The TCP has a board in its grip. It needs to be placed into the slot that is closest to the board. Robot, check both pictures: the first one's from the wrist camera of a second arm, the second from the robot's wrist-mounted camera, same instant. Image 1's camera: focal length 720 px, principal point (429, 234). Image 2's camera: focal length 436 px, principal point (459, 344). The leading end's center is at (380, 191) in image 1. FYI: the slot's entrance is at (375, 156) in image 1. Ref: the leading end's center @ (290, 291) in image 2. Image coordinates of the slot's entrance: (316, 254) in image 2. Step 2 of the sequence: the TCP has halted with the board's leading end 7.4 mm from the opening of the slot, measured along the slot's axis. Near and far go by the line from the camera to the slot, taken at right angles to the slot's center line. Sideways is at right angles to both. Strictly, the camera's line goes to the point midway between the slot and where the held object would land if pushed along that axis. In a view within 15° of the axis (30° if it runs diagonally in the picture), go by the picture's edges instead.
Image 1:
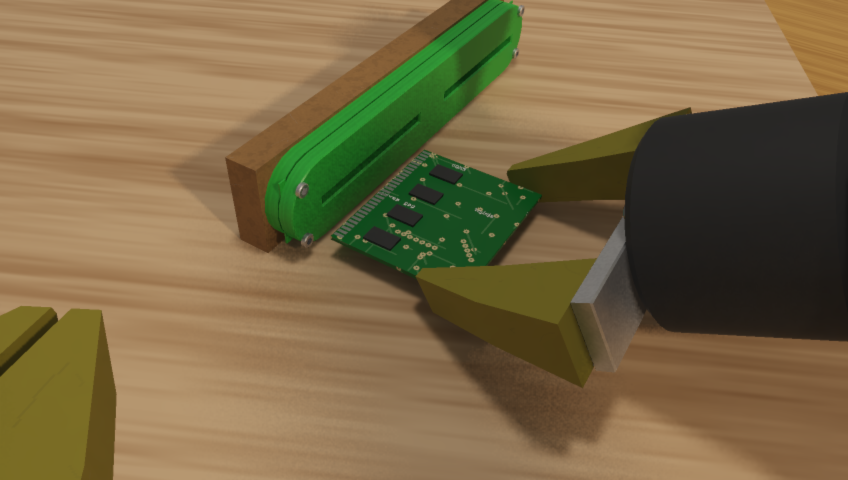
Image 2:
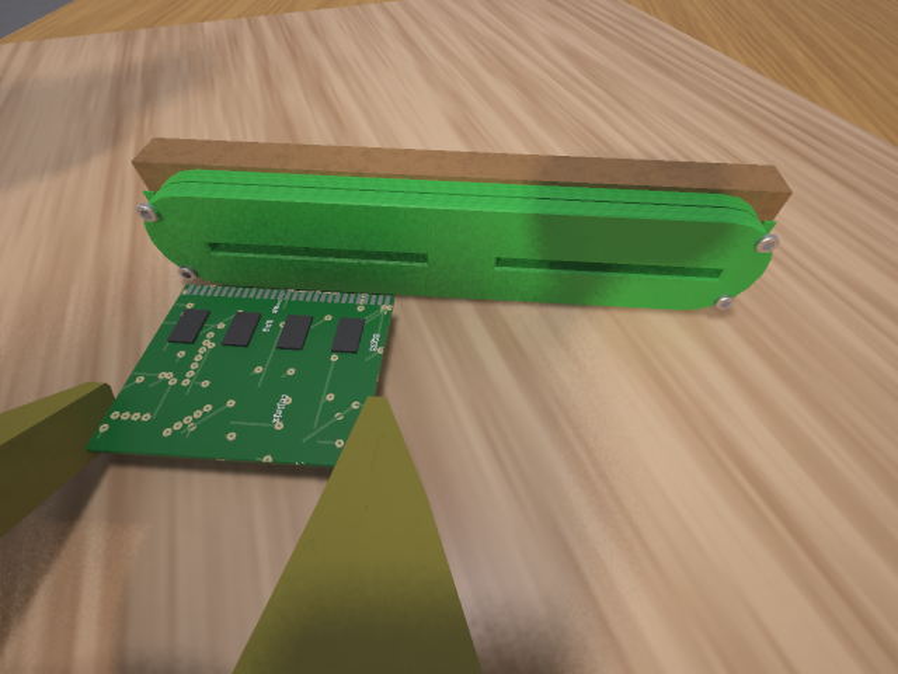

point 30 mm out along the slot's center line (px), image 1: (446, 184)
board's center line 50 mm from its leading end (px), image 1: (504, 243)
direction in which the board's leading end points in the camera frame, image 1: [-0.85, -0.37, 0.36]
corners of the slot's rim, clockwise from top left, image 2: (206, 243), (425, 255), (426, 264), (211, 253)
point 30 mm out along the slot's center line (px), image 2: (283, 338)
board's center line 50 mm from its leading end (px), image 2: (221, 459)
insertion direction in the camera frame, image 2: [0.06, -0.80, 0.60]
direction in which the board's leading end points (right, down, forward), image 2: [0.06, -0.80, 0.60]
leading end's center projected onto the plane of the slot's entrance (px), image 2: (297, 273)
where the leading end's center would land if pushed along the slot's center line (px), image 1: (363, 183)

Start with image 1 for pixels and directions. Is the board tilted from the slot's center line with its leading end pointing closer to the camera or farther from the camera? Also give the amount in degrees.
0°

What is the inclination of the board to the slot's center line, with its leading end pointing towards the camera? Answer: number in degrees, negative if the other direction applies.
0

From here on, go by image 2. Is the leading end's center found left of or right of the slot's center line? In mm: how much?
left, 2.8 mm

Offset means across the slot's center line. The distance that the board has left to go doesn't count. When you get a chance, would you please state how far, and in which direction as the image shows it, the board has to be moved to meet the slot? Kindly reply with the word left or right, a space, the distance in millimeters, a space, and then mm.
right 2.8 mm
